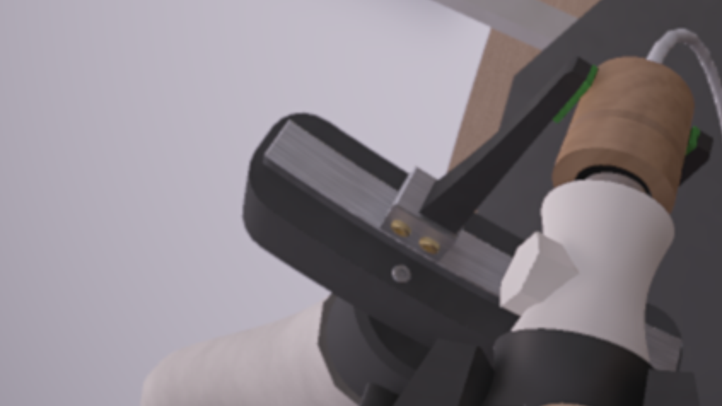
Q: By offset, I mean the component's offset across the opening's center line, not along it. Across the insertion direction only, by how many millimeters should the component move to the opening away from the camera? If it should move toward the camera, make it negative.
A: +2.2 mm
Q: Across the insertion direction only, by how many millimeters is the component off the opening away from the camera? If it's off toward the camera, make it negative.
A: -2.2 mm
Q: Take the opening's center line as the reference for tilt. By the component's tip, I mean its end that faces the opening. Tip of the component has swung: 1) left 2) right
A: 1
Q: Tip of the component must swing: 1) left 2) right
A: 2
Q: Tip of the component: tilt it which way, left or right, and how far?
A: 2.6° to the right
